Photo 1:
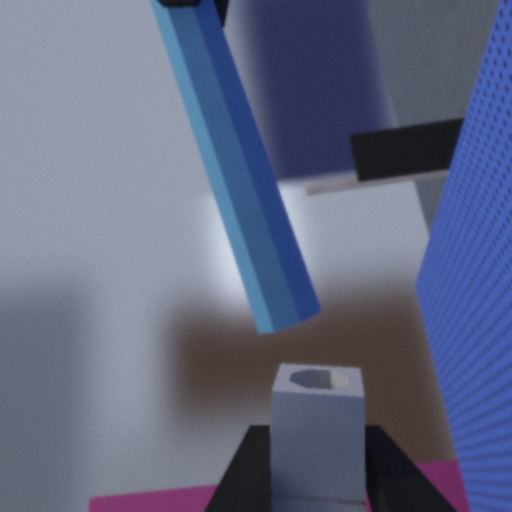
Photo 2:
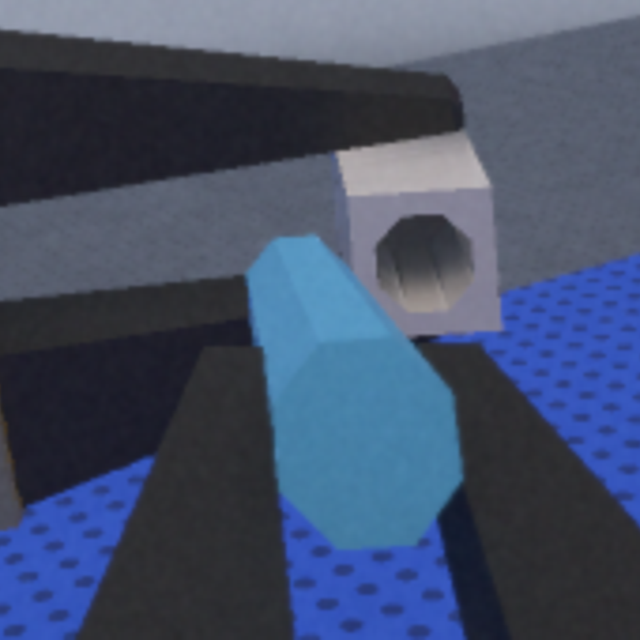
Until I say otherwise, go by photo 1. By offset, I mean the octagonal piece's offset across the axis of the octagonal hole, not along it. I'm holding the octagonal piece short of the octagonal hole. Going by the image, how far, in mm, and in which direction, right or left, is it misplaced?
5 mm, left
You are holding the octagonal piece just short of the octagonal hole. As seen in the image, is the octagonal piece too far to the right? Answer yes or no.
No
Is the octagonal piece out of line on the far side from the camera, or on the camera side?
On the camera side, 14 mm.
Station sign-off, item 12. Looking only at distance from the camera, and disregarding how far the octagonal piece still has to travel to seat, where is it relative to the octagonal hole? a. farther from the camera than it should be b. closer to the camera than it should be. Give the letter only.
b
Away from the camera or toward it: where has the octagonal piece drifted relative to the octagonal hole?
Toward it
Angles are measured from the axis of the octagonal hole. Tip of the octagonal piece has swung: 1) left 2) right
2
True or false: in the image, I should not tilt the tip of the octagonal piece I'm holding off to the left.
False
